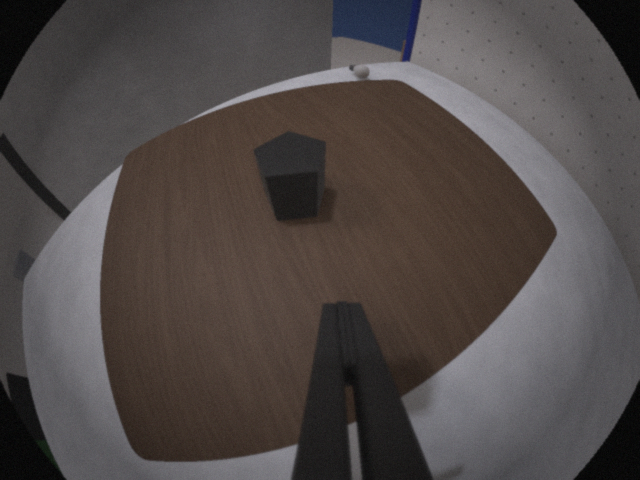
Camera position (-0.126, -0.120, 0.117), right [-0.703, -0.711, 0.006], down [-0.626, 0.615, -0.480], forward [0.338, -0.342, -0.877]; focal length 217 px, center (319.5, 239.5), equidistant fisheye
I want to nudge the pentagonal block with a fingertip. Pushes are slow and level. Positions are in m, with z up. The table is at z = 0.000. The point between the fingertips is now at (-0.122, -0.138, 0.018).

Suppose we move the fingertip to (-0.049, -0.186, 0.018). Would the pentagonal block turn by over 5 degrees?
Yes

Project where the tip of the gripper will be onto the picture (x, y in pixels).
(308, 175)

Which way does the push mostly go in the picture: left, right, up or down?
up

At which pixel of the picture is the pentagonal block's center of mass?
(292, 177)

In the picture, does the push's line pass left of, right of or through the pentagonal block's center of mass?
Right of it
